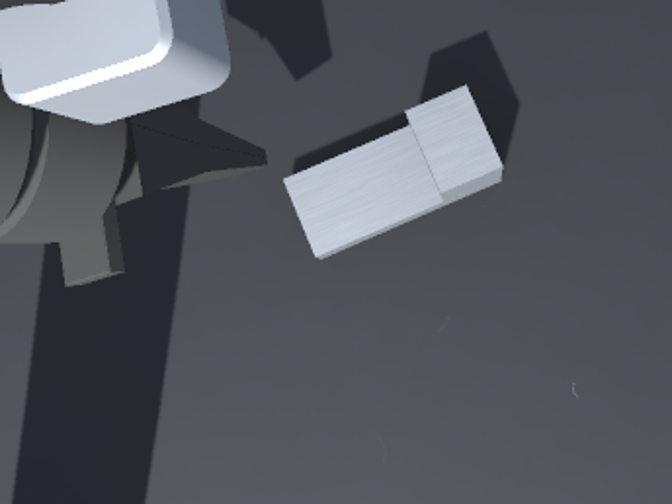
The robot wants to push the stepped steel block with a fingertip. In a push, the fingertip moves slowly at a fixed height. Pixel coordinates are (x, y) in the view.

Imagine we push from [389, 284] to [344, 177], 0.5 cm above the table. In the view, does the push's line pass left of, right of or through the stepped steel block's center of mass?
Left of it

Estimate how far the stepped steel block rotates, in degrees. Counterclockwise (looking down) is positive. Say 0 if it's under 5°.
-38
